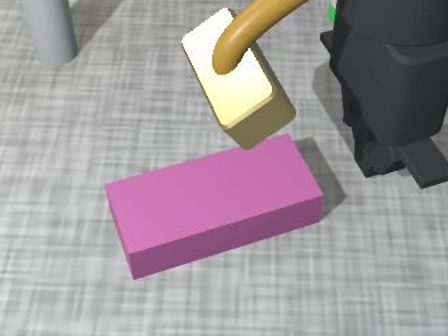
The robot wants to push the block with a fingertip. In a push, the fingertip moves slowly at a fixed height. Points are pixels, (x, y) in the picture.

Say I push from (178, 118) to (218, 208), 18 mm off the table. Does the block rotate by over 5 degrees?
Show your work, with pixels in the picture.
In the picture, it goes mostly down.
The center of mass is at (214, 203). Projected to the push's height, it's at (213, 197).
The push's line passes through the center of mass.
Pushing down, through the center of mass, slides it with almost no turn.
Answer: No
